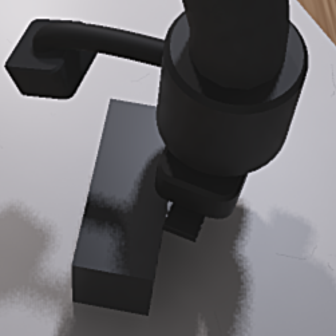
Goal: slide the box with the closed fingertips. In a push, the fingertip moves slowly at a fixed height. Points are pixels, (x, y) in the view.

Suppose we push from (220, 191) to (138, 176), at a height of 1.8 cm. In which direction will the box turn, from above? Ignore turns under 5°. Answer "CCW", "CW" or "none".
CCW
